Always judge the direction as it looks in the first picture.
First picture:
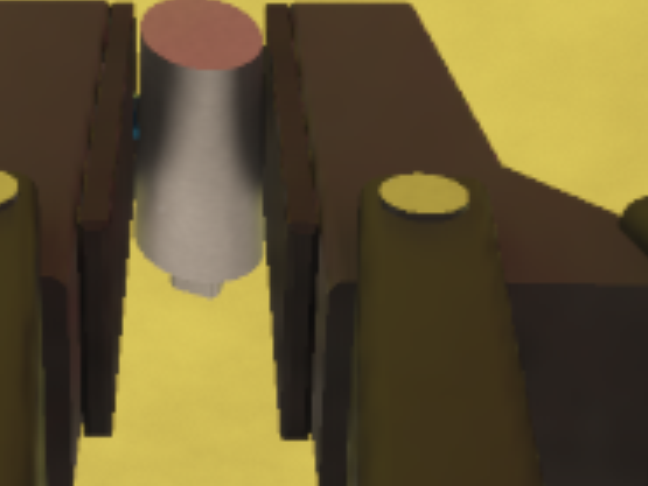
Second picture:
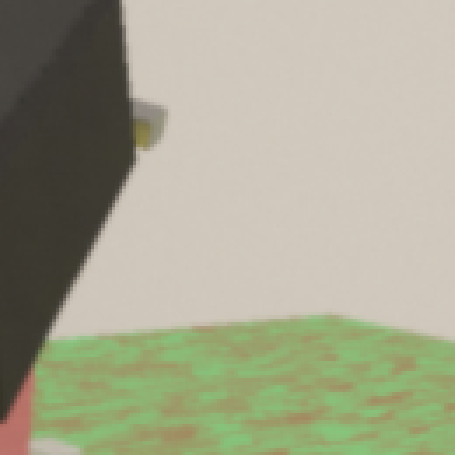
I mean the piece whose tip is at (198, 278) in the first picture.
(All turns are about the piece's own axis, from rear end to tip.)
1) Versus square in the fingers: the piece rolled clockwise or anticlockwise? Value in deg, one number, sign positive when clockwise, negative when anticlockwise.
17
